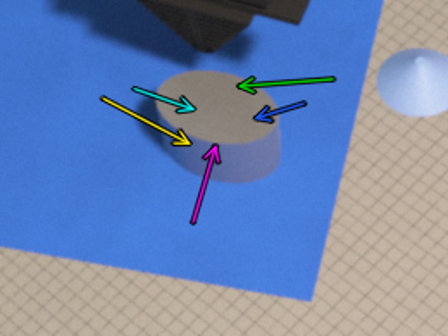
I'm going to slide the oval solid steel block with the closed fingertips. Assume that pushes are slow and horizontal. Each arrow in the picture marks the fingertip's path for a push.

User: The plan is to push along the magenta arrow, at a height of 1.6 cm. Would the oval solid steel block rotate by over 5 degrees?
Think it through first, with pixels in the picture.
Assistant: The push goes from (193, 222) to (215, 146).
In the picture, it goes mostly up.
The center of mass is at (219, 127).
The push's line passes through the center of mass.
Pushing up, through the center of mass, slides it with almost no turn.
Answer: No
